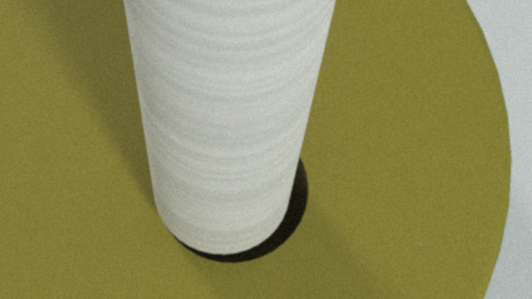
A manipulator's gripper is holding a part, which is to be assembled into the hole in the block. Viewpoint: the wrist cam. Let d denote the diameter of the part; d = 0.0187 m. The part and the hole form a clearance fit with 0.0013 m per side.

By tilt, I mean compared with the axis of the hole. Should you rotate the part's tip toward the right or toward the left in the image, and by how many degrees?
Toward the right, 6°
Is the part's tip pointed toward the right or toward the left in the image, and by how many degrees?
Toward the left, 6°
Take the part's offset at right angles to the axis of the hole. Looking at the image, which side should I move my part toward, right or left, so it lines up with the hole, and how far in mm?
Right, 2 mm
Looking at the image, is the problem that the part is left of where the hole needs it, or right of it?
It's left of it.
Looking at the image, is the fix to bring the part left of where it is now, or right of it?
The fix is to bring it right.
